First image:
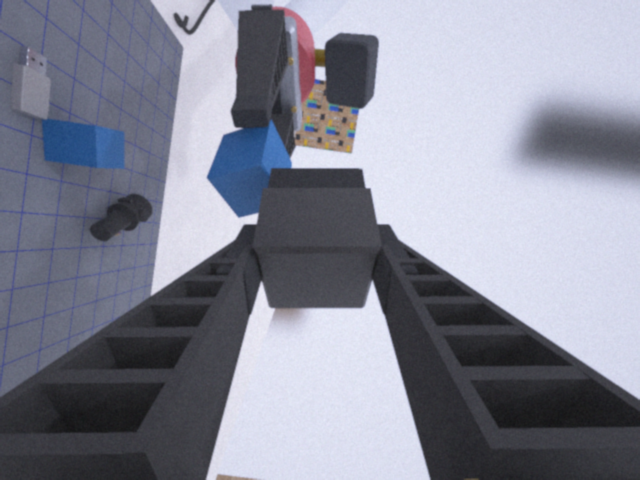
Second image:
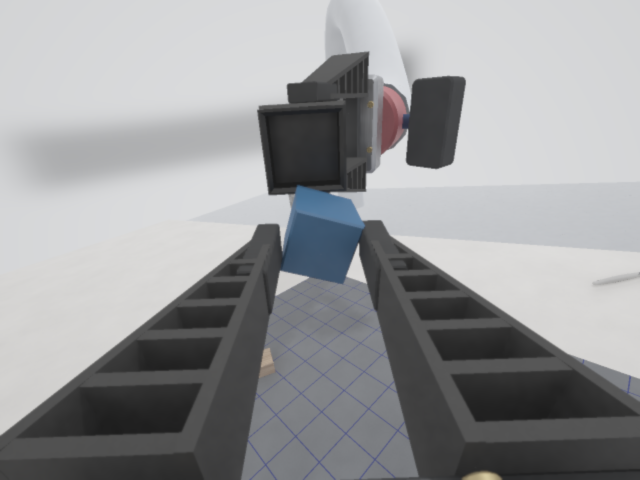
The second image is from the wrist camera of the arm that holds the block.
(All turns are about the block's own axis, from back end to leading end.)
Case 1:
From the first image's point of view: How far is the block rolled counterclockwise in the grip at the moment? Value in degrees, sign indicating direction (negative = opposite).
+18
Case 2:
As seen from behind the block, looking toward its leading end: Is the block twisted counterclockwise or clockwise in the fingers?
clockwise
